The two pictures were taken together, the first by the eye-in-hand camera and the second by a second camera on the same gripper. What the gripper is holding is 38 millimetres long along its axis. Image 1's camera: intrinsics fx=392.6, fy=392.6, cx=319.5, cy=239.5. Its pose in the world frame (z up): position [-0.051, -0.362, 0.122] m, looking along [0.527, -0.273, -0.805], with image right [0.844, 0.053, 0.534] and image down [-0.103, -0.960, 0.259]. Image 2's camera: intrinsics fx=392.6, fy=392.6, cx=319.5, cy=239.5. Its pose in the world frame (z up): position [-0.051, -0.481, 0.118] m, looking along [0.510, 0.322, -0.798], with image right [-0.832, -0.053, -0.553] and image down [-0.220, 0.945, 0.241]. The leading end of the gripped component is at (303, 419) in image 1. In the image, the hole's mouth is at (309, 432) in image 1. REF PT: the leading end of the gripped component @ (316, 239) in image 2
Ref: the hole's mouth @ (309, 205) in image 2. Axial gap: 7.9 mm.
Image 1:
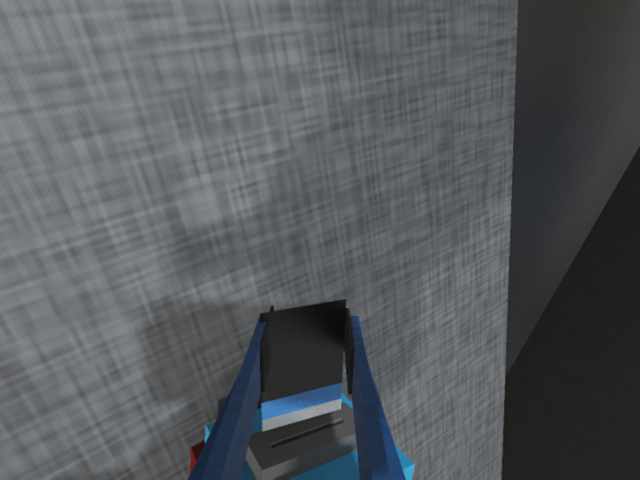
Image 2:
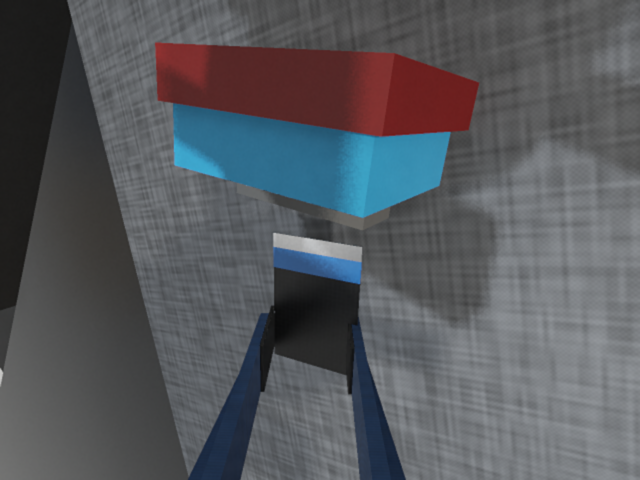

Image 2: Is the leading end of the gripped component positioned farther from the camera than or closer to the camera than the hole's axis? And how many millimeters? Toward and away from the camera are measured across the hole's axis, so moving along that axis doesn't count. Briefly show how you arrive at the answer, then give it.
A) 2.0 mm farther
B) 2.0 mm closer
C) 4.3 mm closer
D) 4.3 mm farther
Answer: Image 2: leading end at (316, 239), hole at (309, 205)
Image 1: leading end at (303, 419), hole at (309, 432)
Let g be the gap along the axis, d the offset away from image 2's camera, and s the offset to the right in image 2
s ≈ 2.6 mm
In image 2 it looks 8.8 mm out along the axis: 0.96 g - 0.27 d = 8.8
In image 1 it looks 3.3 mm out along the axis: 0.77 g + 0.64 d - 0.03 s = 3.3
Solving: g = 8.0 mm, d = -4.3 mm
So: C

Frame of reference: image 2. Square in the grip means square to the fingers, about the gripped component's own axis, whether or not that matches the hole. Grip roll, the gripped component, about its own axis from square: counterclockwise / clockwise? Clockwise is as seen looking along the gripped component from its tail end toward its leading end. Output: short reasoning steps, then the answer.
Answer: Across its leading end, its midline runs from (275, 232) to (360, 246)
Square in the fingers, that would run from (269, 238) to (362, 240)
So it's rolled about 24° counterclockwise
So: counterclockwise

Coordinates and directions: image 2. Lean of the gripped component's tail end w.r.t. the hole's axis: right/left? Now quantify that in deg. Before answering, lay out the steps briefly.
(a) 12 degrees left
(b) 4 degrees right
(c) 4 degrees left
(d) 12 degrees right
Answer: Leading end at (316, 239)
30 mm back along its center line: (313, 339)
If it were straight, that would be at (305, 336)
The difference has a component of 7.7 px right
At about 3.48 px/mm, that's 7.7 / 3.48 = 2.2 mm
Its tail end leans asin(2.2 / 30) = 4° that way, so its leading end points left
So: b

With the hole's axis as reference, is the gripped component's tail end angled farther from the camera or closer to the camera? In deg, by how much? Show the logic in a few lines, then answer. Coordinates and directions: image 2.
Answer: Leading end at (316, 239)
30 mm back along its center line: (313, 339)
If it were straight, that would be at (305, 336)
The difference has a component of 3.5 px closer to the camera
At about 2.04 px/mm, that's 3.5 / 2.04 = 1.7 mm
Its tail end leans asin(1.7 / 30) = 3° that way, so its leading end points farther from the camera
So: 3 degrees closer

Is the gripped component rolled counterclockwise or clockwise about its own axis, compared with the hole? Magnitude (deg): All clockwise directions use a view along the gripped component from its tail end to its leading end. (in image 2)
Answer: 9 degrees clockwise

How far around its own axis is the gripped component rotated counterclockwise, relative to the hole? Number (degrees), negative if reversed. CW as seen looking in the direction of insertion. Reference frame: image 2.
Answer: -9
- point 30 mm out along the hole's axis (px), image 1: (318, 348)
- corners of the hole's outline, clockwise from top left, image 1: (270, 444), (341, 418), (344, 421), (272, 447)
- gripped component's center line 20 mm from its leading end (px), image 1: (304, 363)
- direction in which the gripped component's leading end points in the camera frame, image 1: [-0.03, 0.95, 0.30]
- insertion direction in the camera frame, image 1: [-0.10, 0.96, 0.24]
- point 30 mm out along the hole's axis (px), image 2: (300, 303)
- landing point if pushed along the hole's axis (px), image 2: (319, 210)
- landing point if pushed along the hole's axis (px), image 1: (300, 441)

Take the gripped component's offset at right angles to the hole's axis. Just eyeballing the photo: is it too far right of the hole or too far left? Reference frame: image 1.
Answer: It's too far left.

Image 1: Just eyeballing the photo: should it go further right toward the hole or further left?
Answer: It should go further right.

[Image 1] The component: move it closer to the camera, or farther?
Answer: Farther
